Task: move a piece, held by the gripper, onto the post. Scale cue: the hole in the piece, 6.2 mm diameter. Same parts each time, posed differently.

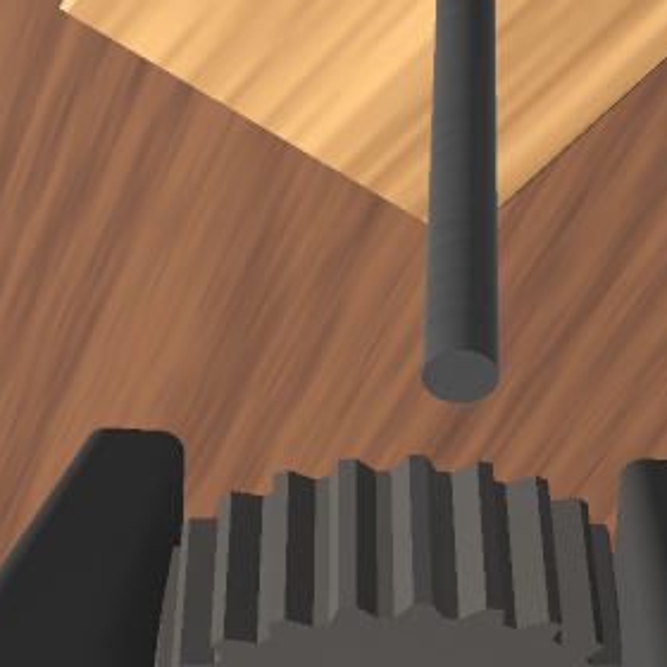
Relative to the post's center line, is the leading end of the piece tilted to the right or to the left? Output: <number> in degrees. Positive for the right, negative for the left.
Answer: -4
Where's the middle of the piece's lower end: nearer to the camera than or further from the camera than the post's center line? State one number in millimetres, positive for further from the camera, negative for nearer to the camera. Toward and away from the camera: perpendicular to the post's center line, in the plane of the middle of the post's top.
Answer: -1.7
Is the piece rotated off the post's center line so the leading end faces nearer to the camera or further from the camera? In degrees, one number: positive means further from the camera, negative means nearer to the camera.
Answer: -9
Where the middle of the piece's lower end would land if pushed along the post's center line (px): (401, 359)

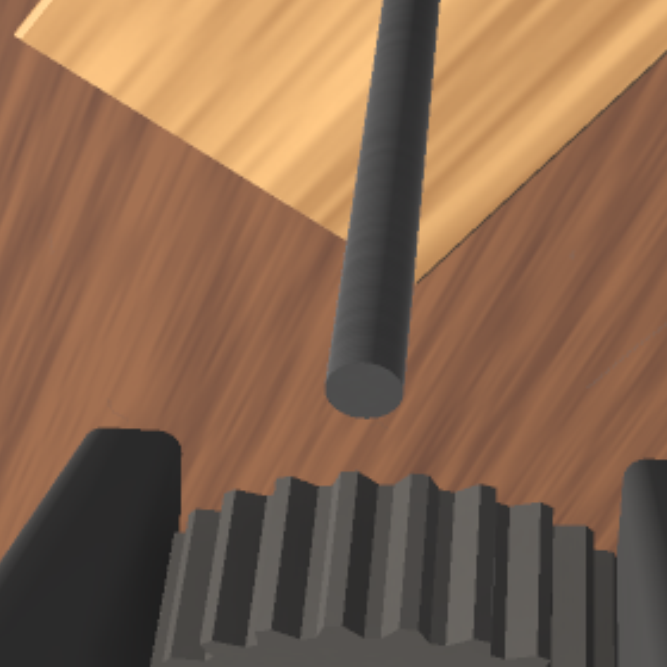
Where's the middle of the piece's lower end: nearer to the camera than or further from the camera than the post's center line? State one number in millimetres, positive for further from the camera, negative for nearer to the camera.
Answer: -1.4
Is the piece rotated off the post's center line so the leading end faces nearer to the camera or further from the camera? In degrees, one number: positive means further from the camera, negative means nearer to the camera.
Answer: -16
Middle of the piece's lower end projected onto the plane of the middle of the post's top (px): (412, 381)

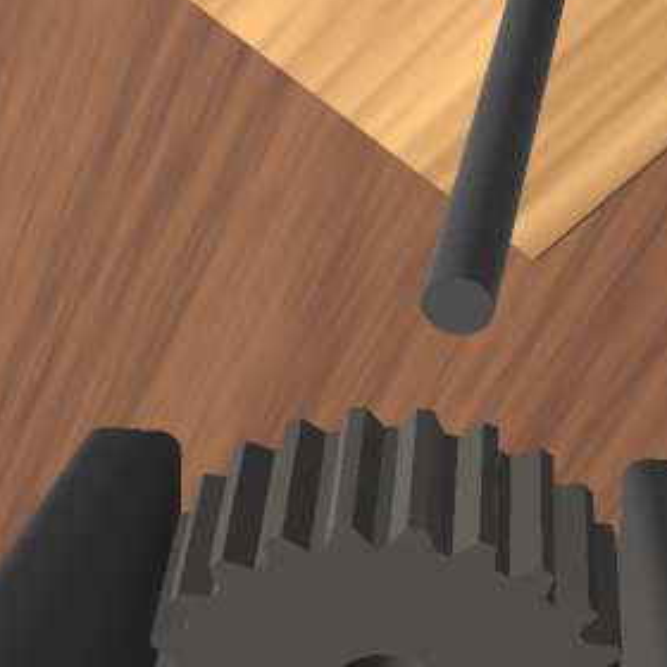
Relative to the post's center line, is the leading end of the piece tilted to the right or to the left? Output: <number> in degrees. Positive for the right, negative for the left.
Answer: -8
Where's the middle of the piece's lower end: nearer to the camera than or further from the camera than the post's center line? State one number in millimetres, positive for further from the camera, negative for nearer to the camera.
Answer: 1.3
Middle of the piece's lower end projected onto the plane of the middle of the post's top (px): (459, 320)

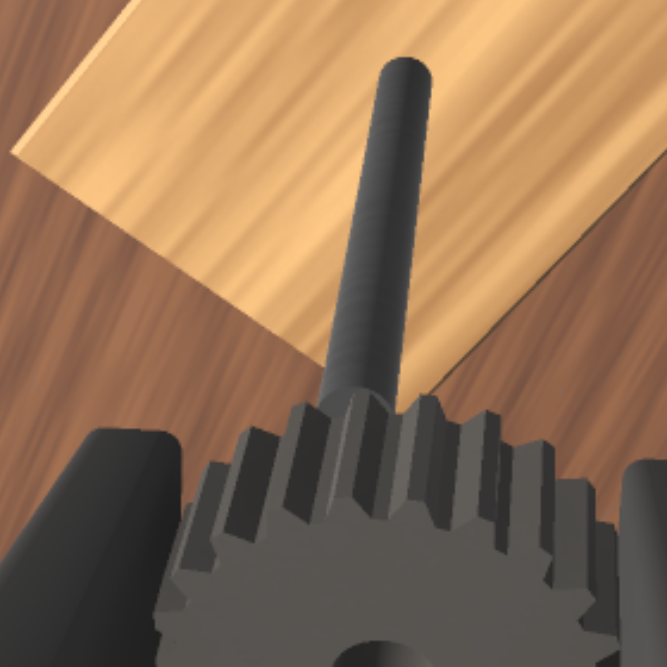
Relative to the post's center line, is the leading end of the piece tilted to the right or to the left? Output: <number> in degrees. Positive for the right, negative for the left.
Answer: 2
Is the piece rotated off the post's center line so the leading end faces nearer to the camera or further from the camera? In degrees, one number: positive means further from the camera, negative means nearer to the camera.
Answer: -5
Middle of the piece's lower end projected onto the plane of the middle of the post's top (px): (412, 424)

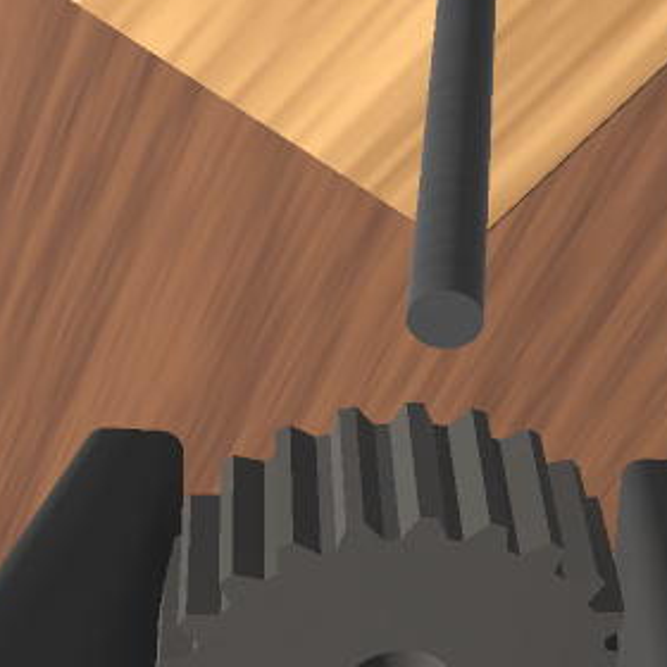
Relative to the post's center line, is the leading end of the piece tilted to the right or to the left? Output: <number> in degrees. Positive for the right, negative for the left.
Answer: -9
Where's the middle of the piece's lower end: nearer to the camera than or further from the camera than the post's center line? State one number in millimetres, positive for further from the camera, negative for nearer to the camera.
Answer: 3.4
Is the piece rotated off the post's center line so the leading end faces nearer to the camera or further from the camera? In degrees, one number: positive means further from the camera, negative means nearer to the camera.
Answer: 1
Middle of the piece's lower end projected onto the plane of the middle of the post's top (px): (407, 351)

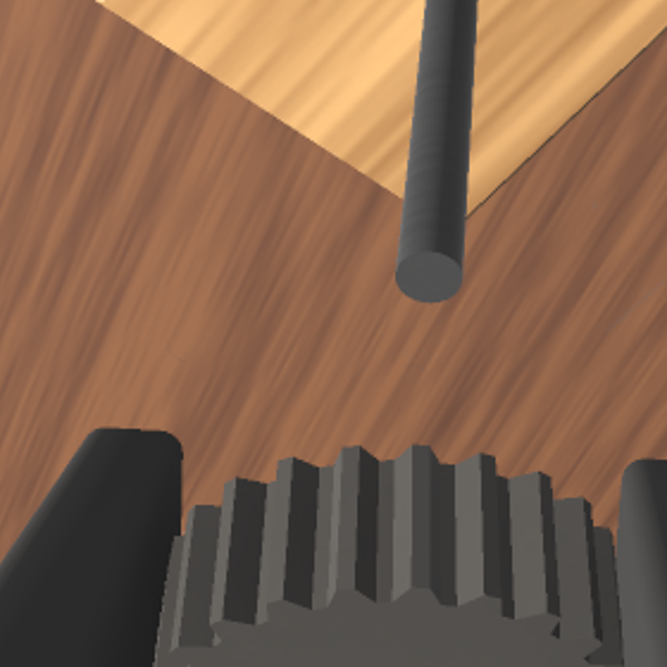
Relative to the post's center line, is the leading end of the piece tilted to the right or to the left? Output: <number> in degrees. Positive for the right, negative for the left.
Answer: -4
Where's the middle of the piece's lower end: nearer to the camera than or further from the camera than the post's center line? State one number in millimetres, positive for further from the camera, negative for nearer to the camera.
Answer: -6.4
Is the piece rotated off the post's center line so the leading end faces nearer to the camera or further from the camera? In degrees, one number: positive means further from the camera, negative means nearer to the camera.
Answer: -10
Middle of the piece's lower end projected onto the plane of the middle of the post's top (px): (425, 216)

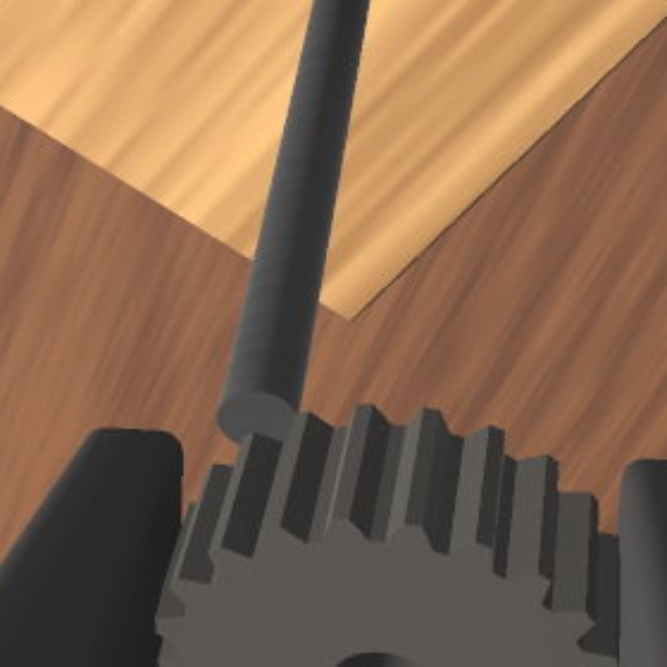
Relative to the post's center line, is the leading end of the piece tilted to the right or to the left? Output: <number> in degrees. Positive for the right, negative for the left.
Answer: 4
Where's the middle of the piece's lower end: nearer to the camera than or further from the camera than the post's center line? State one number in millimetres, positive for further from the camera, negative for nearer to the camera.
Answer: -1.7
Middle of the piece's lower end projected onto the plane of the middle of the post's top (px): (415, 423)

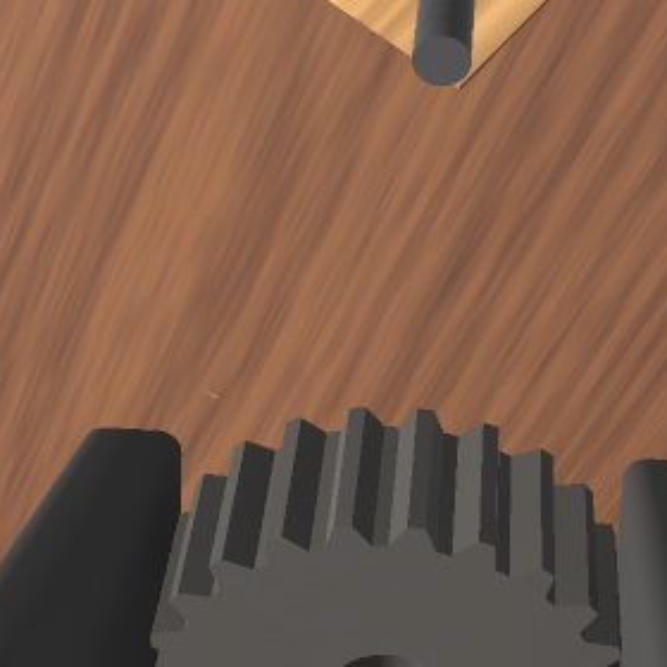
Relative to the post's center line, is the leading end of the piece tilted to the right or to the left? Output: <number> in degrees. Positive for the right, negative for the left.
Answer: 0
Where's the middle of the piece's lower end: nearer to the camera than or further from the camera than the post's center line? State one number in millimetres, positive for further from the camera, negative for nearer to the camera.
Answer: 0.0
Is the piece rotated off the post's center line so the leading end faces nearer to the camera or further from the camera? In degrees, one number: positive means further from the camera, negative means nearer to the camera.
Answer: 0
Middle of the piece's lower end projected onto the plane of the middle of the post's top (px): (441, 61)
